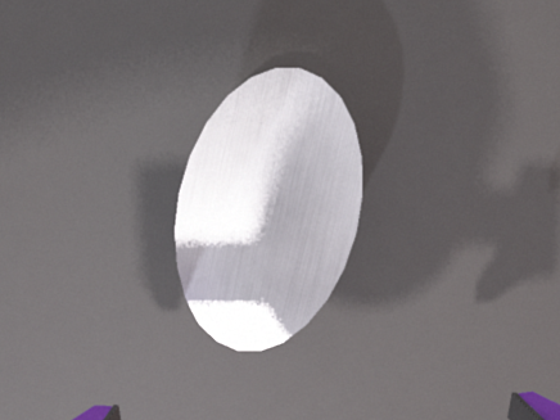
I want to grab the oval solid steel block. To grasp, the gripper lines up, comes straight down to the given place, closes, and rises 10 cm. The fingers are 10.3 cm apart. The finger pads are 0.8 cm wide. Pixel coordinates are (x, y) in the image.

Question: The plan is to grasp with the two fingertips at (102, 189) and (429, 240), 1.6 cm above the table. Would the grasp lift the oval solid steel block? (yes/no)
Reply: yes
